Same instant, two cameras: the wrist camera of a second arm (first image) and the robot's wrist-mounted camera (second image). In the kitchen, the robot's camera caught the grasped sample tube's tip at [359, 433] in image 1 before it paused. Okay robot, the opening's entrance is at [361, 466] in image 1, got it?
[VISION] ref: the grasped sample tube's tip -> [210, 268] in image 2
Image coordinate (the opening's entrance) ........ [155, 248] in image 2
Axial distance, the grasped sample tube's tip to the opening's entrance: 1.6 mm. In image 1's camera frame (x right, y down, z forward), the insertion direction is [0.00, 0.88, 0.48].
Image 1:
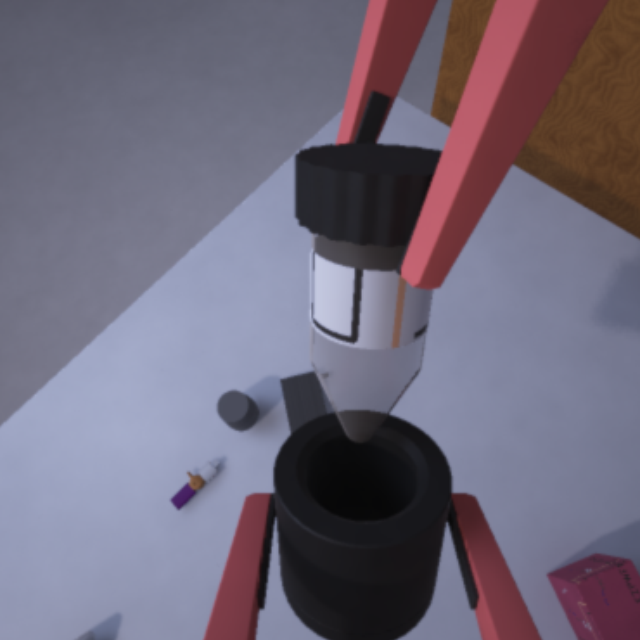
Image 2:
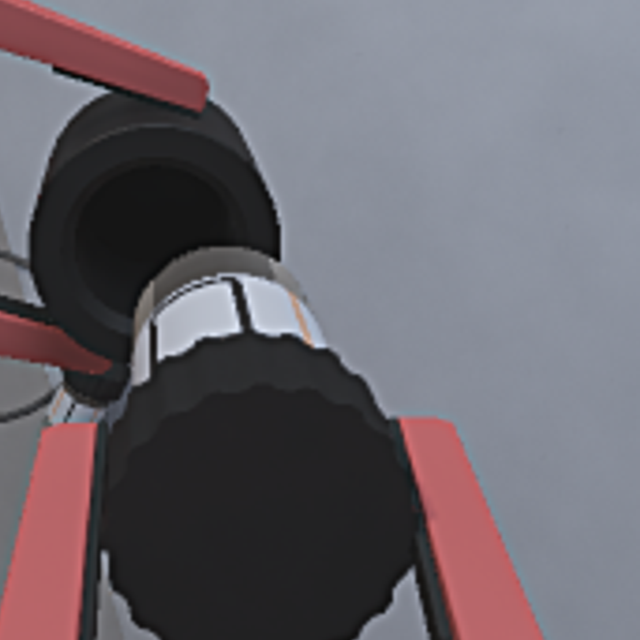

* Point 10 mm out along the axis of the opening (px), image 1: [363, 434]
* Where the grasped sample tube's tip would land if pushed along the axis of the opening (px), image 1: [359, 438]
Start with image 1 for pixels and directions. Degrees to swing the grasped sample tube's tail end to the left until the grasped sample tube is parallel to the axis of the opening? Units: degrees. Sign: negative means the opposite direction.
2
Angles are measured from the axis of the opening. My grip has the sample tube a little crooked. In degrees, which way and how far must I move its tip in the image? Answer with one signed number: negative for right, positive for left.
-2°
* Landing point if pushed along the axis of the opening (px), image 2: [210, 264]
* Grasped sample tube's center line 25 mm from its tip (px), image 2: [224, 338]
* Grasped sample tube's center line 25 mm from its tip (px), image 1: [366, 349]
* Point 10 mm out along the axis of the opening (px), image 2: [157, 270]
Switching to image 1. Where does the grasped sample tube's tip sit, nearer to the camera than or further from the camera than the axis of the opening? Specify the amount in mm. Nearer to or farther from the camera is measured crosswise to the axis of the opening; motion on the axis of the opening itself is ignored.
Further, 9.4 mm
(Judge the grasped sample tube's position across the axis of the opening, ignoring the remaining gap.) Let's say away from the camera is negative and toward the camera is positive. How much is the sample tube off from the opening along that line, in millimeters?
-9.4 mm
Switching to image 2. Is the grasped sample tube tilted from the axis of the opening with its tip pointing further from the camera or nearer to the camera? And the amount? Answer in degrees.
Nearer, 2 deg
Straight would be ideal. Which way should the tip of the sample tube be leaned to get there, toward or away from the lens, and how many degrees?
Away from the lens, 2°
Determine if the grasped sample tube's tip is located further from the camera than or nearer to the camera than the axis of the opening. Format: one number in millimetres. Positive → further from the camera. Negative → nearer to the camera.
4.2
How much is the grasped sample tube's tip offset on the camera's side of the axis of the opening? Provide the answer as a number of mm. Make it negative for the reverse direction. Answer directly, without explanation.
-4.2
